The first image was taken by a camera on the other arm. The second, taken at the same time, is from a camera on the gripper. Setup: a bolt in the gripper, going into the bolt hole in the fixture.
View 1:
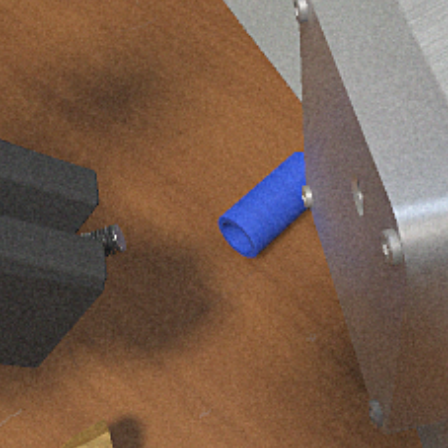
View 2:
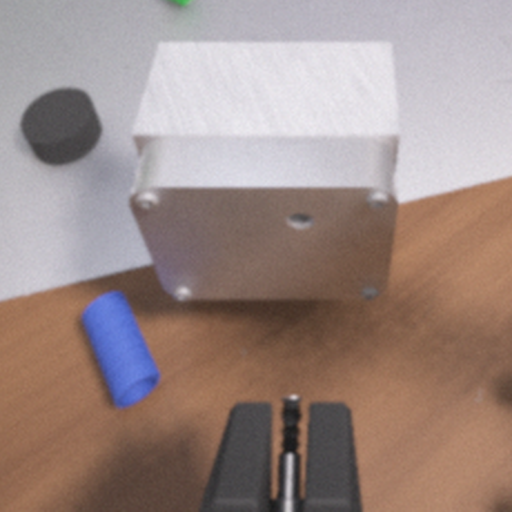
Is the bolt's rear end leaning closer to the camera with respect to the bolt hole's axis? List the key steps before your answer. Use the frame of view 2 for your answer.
Leading end at (291, 397)
10 mm back along its center line: (290, 457)
If it were straight, that would be at (289, 456)
The difference has a component of 2.5 px farther from the camera
At about 1.28 px/mm, that's 2.5 / 1.28 = 2.0 mm
Its rear end leans asin(2.0 / 10) = 12° that way, so its leading end points closer to the camera
=> No
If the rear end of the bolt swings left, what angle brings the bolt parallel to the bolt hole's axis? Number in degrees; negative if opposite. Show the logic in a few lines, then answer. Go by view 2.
Leading end at (291, 397)
10 mm back along its center line: (290, 457)
If it were straight, that would be at (289, 456)
The difference has a component of 0.8 px right
At about 4.99 px/mm, that's 0.8 / 4.99 = 0.2 mm
Its rear end leans asin(0.2 / 10) = 1° that way, so its leading end points left
=> 1
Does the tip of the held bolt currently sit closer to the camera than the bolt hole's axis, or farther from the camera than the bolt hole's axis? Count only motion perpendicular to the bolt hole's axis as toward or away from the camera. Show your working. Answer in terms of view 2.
View 2: leading end at (291, 397), bolt hole at (300, 221)
View 1: leading end at (120, 237), bolt hole at (357, 195)
Let g be the gap along the axis, d the offset away from view 2's camera, and s the offset to the right in view 2
s ≈ -0.1 mm
In view 2 it looks 34.8 mm out along the axis: 0.88 g + 0.47 d = 34.8
In view 1 it looks -0.8 mm across the axis (down is positive): 0.59 d + 0.81 s = -0.8
Solving: g = 40.2 mm, d = -1.2 mm
=> Closer
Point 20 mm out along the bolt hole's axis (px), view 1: (242, 218)
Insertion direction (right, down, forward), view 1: [0.97, -0.20, 0.11]
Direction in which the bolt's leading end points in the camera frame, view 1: [0.95, -0.32, -0.04]
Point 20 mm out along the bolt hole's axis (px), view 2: (296, 300)
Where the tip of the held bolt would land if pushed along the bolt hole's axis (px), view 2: (299, 218)
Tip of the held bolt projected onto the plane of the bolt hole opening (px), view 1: (357, 190)
